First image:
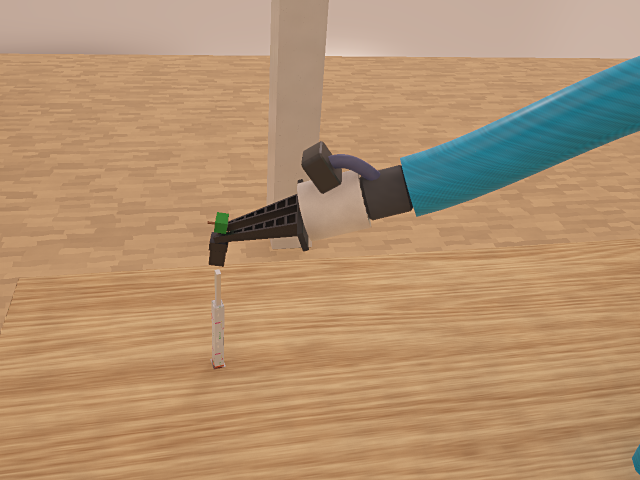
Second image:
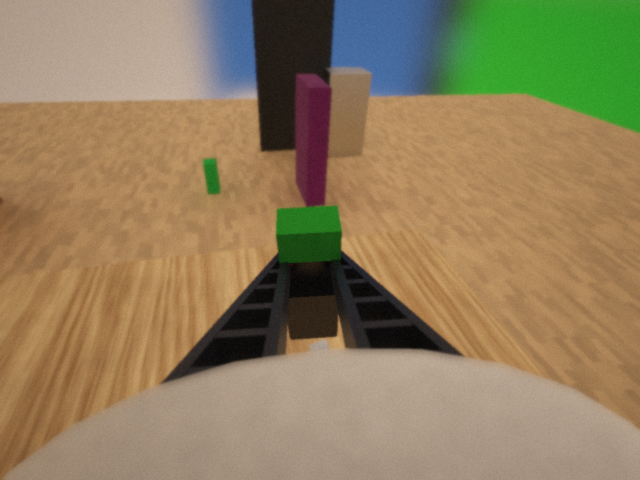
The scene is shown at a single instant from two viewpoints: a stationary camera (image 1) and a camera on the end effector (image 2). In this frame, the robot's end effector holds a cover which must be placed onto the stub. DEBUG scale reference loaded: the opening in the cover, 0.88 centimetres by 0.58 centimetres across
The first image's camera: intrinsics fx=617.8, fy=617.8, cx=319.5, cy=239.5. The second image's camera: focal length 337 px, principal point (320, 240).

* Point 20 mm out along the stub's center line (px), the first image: (217, 257)
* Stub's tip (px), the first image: (217, 271)
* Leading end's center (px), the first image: (217, 260)
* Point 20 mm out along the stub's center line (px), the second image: (318, 318)
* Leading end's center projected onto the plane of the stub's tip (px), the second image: (314, 345)
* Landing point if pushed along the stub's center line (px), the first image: (217, 273)
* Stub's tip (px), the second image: (319, 346)
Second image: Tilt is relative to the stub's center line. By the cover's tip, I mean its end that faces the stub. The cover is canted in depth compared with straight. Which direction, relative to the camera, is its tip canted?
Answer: Away from the camera
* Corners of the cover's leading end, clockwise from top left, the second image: (289, 306), (333, 303), (337, 337), (289, 340)
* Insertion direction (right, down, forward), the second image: [0.03, 0.79, 0.62]
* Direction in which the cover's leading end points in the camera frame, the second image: [0.01, 0.73, 0.69]
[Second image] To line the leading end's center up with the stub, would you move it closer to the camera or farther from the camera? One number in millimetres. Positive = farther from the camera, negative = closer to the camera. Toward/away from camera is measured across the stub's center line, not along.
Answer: -0.6
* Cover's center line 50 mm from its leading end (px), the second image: (308, 233)
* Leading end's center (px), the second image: (312, 321)
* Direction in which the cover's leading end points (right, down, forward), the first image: [-0.19, 0.80, 0.57]
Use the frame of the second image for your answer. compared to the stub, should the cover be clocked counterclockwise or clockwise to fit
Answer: counterclockwise
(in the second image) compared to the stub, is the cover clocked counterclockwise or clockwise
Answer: clockwise
